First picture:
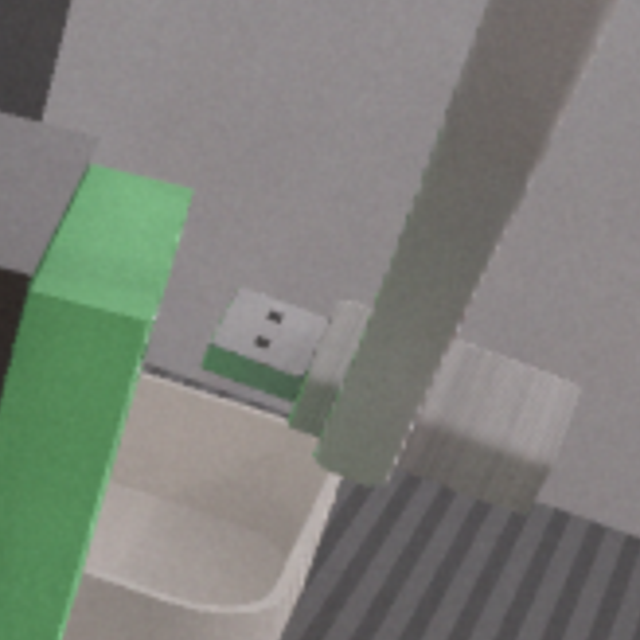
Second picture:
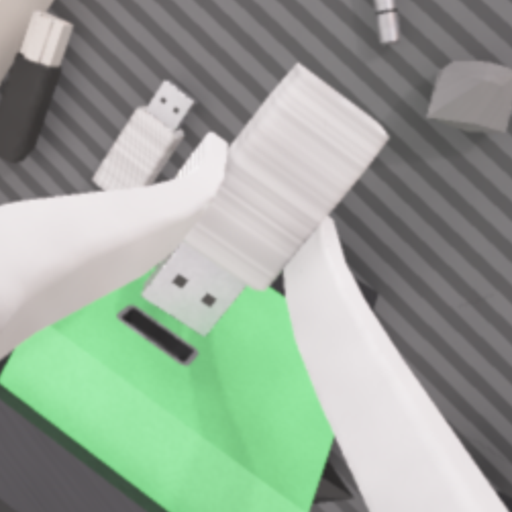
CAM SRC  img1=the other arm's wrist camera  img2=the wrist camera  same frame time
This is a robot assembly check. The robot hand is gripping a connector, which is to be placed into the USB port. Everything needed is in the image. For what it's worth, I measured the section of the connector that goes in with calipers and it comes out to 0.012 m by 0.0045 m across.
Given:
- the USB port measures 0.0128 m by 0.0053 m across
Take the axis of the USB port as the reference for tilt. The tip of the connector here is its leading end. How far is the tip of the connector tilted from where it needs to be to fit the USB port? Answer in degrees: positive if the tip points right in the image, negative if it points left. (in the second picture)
-7°
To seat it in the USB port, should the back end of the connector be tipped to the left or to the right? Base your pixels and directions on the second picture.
left
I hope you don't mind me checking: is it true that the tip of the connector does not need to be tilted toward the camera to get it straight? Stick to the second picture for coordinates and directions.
Yes
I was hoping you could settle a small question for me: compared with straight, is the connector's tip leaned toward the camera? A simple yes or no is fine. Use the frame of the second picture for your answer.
Yes
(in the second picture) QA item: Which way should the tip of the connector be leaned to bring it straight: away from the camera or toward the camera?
The tip should be leaned 2° away from the camera.
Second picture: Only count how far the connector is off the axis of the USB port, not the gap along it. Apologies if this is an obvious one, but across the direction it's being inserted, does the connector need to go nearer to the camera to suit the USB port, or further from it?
further
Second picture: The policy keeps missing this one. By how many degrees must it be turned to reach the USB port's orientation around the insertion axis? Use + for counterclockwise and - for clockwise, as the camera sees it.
-19°
